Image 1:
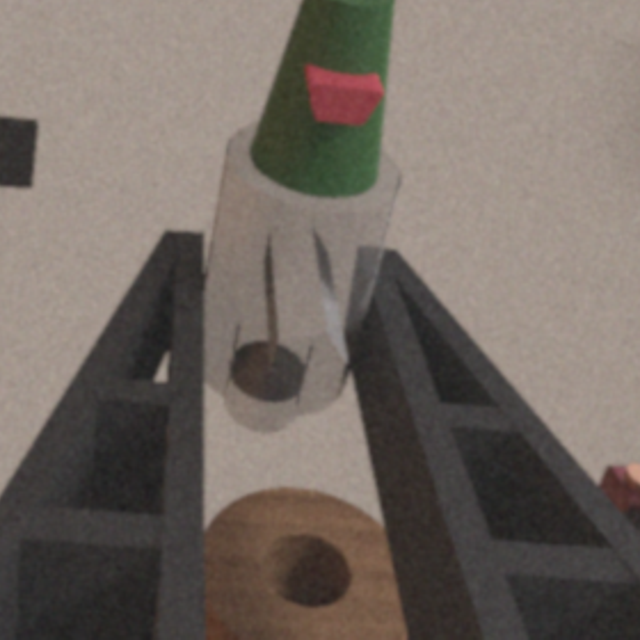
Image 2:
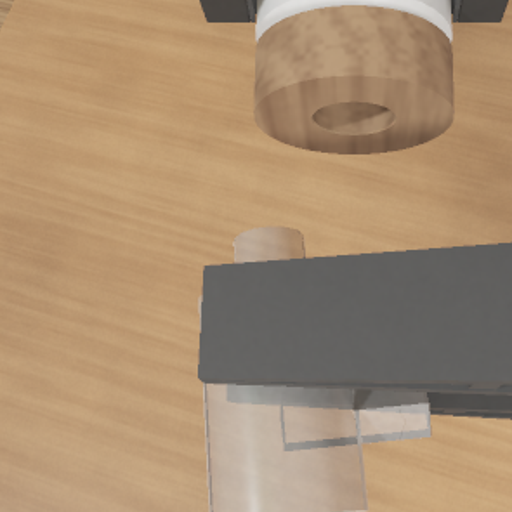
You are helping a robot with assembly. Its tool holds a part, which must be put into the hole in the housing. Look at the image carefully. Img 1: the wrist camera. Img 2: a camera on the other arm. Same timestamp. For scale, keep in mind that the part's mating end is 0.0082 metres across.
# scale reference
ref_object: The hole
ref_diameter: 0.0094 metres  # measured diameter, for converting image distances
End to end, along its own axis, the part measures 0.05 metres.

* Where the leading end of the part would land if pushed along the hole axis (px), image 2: [271, 138]
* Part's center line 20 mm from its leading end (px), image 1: [291, 260]
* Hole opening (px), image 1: [305, 568]

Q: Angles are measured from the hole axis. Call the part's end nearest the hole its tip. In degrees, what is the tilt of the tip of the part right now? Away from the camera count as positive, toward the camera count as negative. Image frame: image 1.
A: +5°
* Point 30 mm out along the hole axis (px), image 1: [347, 330]
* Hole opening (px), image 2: [354, 119]
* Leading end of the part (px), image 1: [259, 405]
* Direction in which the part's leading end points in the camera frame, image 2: [-0.10, -0.95, 0.30]

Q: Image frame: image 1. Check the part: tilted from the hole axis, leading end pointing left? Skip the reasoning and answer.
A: Yes

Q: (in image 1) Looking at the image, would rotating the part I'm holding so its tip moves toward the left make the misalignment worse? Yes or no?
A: Yes

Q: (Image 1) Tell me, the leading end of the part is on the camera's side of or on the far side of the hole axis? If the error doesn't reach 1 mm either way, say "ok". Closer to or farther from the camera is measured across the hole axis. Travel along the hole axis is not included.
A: Far side

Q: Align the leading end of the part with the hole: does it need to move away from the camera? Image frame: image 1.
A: No
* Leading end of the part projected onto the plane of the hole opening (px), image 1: [247, 493]
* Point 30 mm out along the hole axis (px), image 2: [354, 382]
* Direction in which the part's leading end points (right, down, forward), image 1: [-0.14, 0.88, 0.45]
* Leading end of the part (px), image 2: [268, 237]

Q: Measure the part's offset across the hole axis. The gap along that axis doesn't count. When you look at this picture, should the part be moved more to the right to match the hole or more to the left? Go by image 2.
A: right

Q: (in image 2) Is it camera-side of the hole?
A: No.

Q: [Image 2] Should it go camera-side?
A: Yes.
